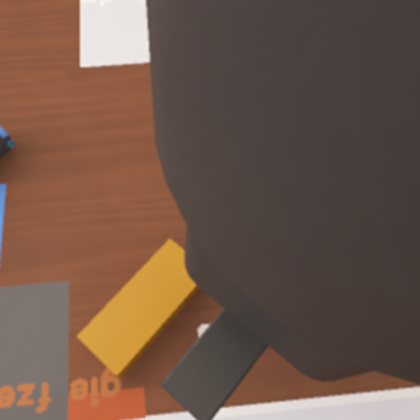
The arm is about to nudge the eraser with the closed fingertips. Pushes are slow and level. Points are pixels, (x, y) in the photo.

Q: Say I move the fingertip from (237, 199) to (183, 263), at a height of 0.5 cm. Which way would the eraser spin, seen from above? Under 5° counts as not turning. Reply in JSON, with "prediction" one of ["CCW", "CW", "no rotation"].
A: {"prediction": "no rotation"}
